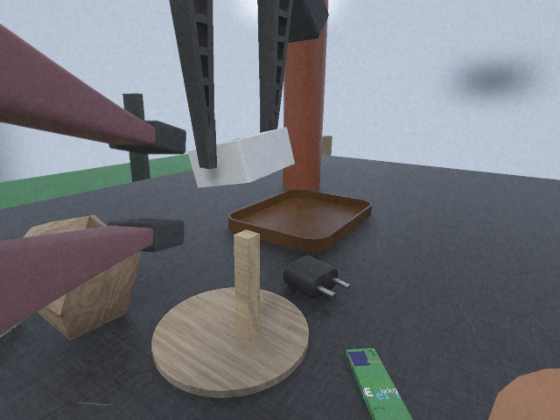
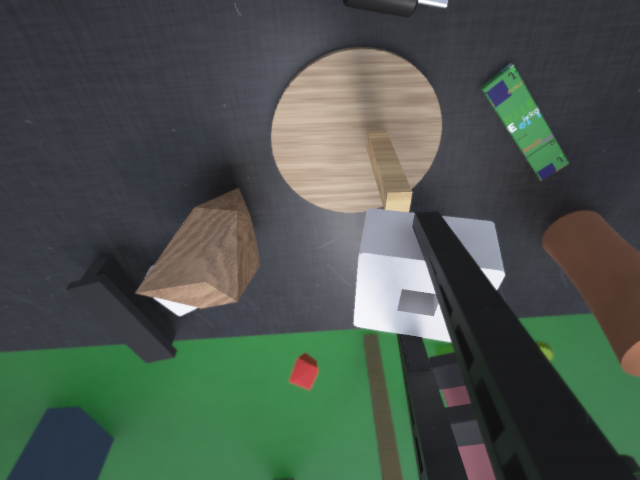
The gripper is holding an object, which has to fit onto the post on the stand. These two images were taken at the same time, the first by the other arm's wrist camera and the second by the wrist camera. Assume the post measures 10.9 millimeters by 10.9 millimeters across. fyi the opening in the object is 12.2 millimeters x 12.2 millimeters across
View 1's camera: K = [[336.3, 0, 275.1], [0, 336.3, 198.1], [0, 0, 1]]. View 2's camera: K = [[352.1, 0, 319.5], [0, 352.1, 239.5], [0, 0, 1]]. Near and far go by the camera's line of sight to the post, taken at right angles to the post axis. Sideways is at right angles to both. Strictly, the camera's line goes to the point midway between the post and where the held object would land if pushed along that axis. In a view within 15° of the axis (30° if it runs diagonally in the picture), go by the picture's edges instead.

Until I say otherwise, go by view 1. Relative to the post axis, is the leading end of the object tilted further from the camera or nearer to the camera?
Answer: nearer

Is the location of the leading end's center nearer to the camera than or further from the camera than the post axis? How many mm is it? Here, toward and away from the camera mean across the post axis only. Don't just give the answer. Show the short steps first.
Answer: View 1: leading end at [246, 175], post at [246, 234]
View 2: leading end at [418, 256], post at [398, 202]
Let g be the gap along the axis, d the offset away from view 1's camera, and s the offset to the right in view 1
s ≈ 0.5 mm
In view 1 it looks 33.1 mm out along the axis: 0.93 g + 0.38 d = 33.1
In view 2 it looks 21.1 mm out along the axis: 0.58 g - 0.76 d - 0.27 s = 21.1
Solving: g = 35.8 mm, d = -0.6 mm
Answer: 0.6 mm nearer

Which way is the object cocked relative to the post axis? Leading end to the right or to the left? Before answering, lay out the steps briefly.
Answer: Leading end at [246, 175]
20 mm back along its center line: [238, 140]
If it were straight, that would be at [246, 140]
The difference has a component of 8.6 px to the left
At about 1.82 px/mm, that's 8.6 / 1.82 = 4.7 mm
Its back end leans asin(4.7 / 20) = 14° that way, so its leading end points to the right
Answer: right
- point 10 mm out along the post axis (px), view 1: [246, 218]
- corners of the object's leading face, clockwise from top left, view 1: [196, 188], [245, 170], [296, 163], [249, 183]
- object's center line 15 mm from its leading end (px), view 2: [418, 288]
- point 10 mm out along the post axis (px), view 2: [403, 215]
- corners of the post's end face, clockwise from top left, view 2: [387, 192], [412, 191], [408, 212], [385, 213]
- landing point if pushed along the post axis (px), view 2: [399, 202]
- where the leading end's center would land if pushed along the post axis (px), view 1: [247, 234]
